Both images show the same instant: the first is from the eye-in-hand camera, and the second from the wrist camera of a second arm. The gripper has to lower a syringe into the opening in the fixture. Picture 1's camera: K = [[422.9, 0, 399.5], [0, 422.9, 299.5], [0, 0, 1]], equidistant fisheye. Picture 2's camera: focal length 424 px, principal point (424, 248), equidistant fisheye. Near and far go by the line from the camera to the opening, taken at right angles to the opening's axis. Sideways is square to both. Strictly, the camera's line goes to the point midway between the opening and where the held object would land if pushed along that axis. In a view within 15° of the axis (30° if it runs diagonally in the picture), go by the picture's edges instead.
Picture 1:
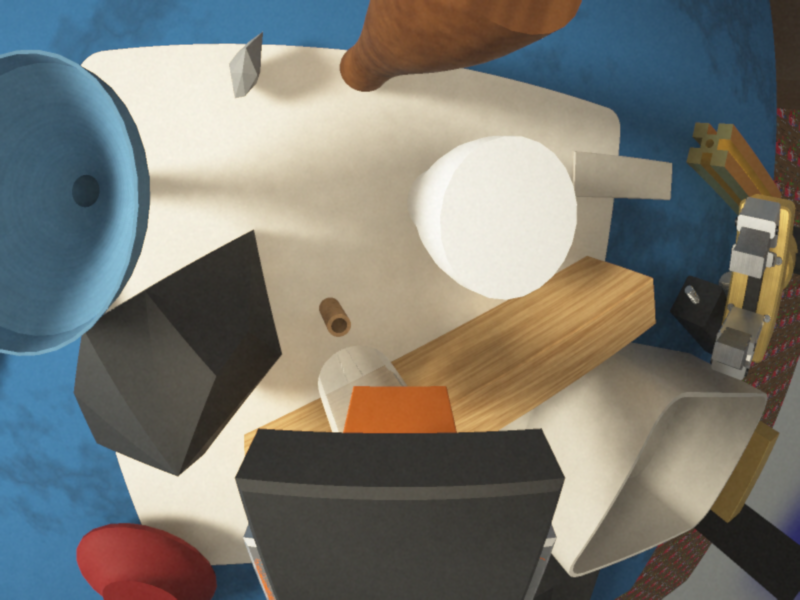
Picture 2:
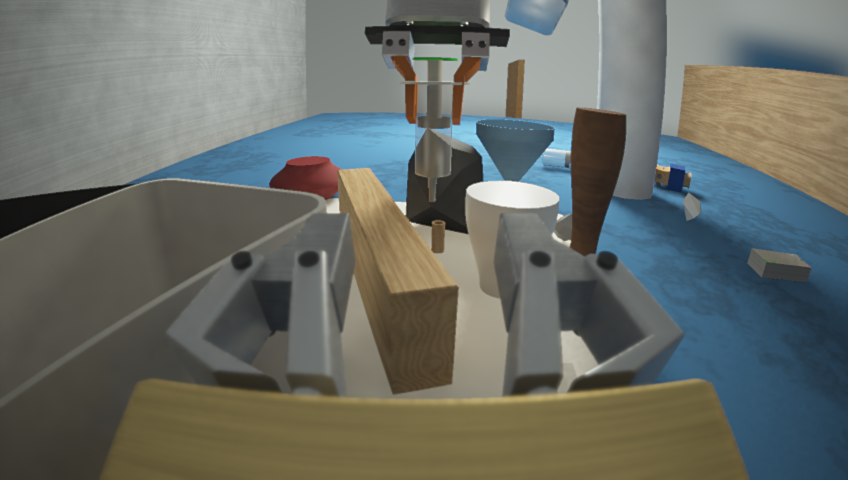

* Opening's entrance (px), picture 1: (339, 325)
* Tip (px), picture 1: (343, 354)
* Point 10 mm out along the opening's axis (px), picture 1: (344, 335)
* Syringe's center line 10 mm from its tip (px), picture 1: (349, 367)
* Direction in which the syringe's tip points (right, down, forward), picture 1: [-0.32, -0.30, 0.90]
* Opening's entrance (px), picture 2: (438, 222)
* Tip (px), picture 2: (432, 201)
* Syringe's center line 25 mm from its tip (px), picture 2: (432, 164)
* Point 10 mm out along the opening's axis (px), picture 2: (439, 208)
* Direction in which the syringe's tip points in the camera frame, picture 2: [-0.02, 0.92, 0.40]
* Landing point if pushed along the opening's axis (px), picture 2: (431, 221)
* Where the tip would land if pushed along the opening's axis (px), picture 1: (335, 338)
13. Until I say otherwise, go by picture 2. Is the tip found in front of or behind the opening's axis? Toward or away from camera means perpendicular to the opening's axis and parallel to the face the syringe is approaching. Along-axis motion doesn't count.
Behind
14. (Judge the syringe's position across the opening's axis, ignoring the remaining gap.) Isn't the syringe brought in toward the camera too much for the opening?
No
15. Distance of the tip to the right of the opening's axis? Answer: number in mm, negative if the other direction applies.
-4.8
